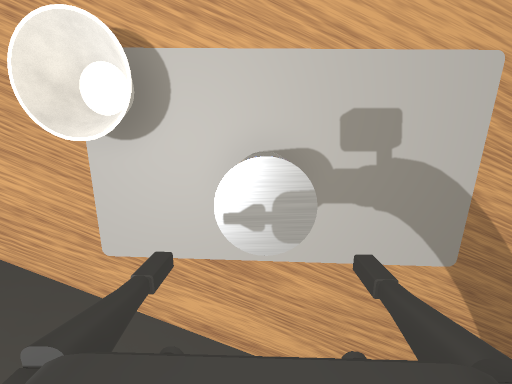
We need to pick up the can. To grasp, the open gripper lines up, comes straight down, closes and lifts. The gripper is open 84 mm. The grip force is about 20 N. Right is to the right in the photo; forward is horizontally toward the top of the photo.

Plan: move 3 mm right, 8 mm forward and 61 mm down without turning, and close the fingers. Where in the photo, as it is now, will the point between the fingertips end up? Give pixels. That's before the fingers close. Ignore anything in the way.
(265, 207)

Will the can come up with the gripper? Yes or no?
Yes
